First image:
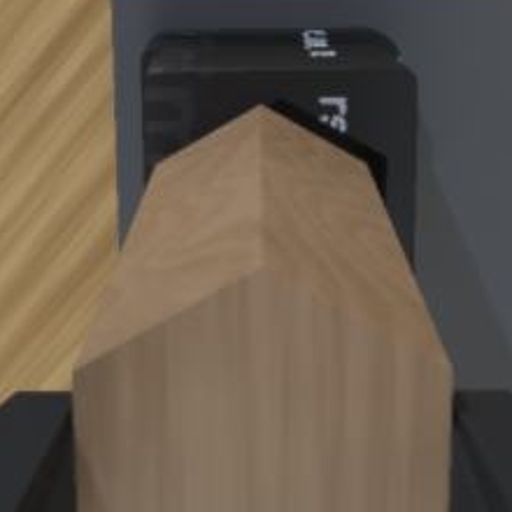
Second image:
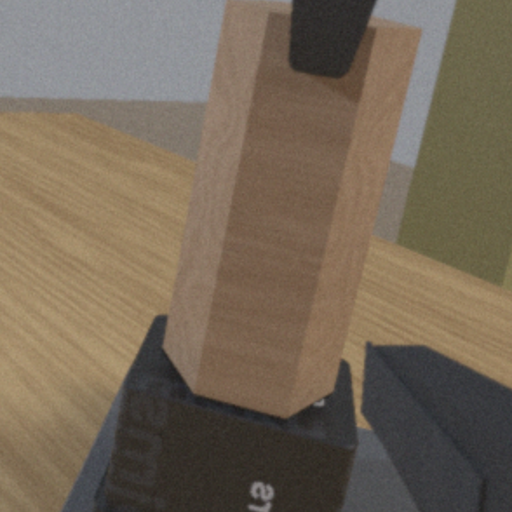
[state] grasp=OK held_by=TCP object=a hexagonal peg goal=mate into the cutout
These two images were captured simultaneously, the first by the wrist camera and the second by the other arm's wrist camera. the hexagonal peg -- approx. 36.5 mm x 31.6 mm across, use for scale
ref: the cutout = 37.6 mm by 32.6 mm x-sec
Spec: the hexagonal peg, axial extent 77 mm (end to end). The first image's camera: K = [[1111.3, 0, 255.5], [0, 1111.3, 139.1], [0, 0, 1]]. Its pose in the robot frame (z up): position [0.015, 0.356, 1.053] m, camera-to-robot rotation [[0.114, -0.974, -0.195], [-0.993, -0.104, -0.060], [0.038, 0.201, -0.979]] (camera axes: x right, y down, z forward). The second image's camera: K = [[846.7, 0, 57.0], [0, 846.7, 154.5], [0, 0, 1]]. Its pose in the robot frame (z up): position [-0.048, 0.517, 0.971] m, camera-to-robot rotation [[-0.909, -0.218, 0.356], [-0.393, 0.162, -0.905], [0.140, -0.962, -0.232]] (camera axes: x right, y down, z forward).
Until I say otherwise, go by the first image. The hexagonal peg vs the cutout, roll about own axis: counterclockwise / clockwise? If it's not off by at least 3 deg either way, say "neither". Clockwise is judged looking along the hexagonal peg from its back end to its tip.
neither
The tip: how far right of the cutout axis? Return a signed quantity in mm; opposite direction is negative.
-3.1
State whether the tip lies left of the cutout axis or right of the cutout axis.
Left
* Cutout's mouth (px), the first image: (281, 217)
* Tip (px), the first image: (261, 222)
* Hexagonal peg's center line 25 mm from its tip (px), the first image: (261, 275)
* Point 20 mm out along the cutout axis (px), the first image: (289, 257)
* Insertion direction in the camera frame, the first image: [-0.04, -0.20, 0.98]
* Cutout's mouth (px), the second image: (244, 371)
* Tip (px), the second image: (245, 368)
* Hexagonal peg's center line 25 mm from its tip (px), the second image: (268, 262)
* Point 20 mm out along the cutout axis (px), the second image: (262, 286)
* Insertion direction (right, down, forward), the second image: [-0.14, 0.96, 0.23]
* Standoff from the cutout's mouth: 2.1 mm
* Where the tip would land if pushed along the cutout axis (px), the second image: (243, 377)
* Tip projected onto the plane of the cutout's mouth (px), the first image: (260, 218)
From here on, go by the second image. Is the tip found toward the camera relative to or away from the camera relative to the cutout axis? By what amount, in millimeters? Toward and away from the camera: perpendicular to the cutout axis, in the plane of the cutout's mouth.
3.1 mm toward
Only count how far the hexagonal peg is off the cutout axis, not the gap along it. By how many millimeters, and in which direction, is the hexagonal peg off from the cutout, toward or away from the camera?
3.1 mm toward the camera
